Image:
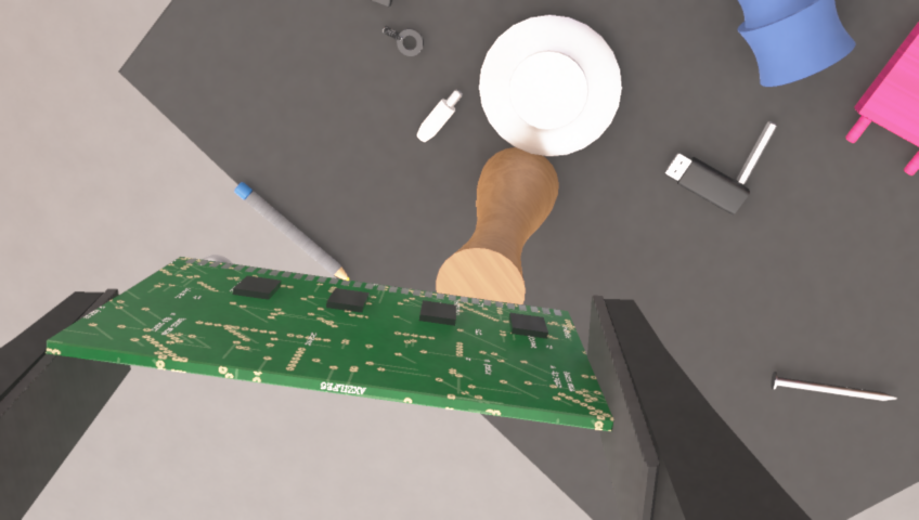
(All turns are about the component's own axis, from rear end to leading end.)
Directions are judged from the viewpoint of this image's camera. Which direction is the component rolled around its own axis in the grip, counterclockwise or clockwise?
Clockwise
